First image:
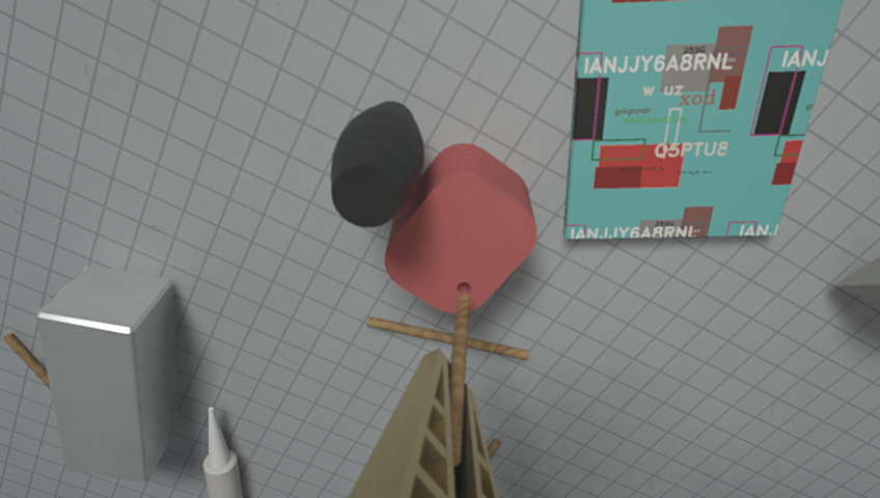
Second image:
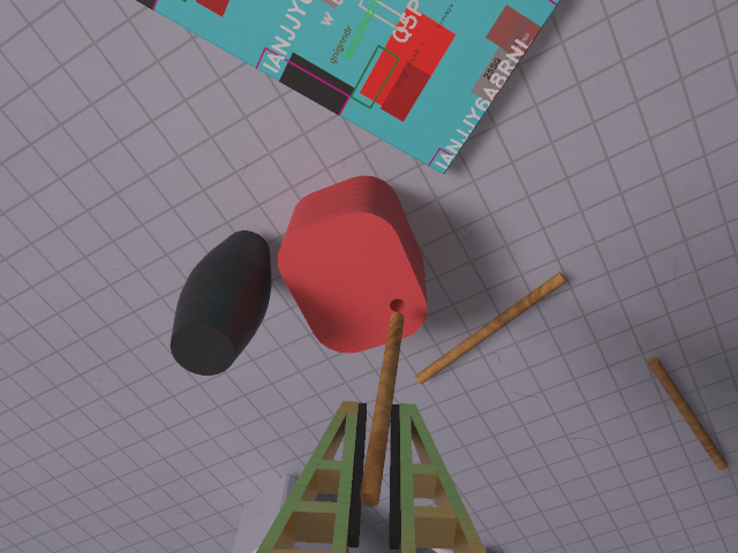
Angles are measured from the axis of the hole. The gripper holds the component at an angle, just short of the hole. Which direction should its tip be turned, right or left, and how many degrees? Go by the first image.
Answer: Left, 2 degrees
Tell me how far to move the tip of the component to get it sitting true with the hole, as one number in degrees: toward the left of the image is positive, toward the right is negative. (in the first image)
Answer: 2°
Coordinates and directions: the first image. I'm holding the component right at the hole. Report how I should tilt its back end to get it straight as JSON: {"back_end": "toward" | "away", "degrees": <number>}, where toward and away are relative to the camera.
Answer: {"back_end": "away", "degrees": 4}
